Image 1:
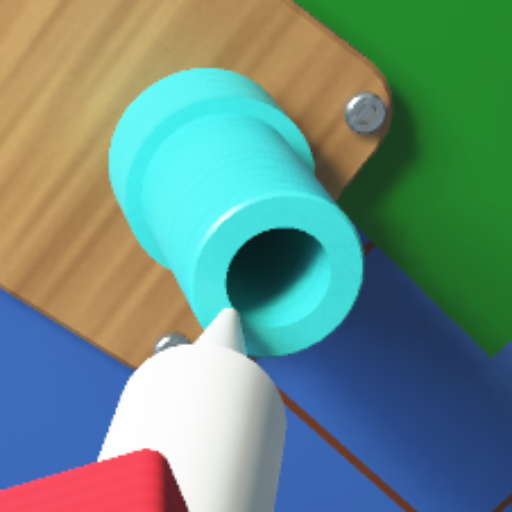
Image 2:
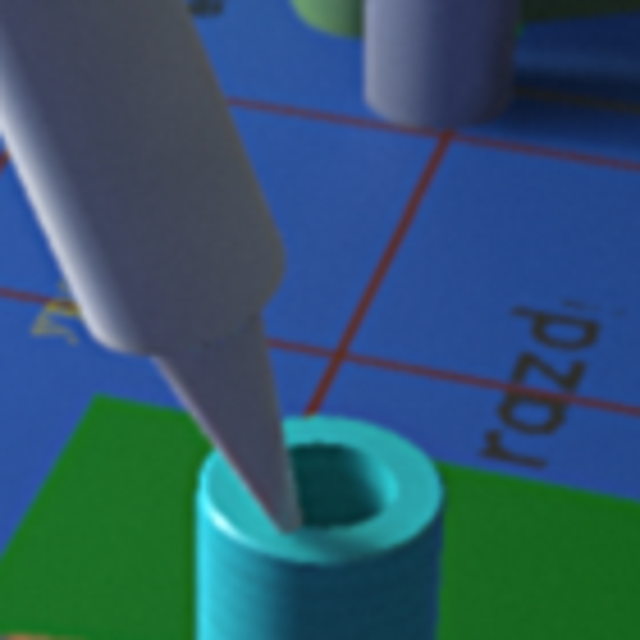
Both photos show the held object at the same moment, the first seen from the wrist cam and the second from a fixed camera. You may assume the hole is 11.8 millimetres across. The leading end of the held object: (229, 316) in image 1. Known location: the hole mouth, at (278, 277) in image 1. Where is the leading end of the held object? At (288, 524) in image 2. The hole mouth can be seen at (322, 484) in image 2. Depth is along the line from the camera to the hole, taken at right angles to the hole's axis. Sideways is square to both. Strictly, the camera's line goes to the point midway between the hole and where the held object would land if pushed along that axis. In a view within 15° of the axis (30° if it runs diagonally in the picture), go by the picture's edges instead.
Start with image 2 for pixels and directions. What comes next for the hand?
Swing the held object's tail end 18° to the right and 8° further from the camera, pivoting on its tip. Shift the held object 2.6 mm to the right and 6.2 mm further from the camera. Then guide it straight in.
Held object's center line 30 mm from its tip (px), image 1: (198, 436)
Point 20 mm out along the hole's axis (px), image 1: (331, 359)
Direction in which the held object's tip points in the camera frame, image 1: [0.15, -0.39, 0.91]
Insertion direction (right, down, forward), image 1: [-0.19, -0.43, 0.88]
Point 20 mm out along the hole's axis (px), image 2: (330, 280)
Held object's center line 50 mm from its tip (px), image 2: (83, 46)
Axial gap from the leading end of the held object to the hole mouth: 0.5 mm
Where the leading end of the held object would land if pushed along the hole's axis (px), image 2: (288, 529)
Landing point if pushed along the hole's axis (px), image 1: (228, 314)
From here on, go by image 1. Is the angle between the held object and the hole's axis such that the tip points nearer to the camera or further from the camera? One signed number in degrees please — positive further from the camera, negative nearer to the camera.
13
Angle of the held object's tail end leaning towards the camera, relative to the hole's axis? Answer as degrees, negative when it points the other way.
13
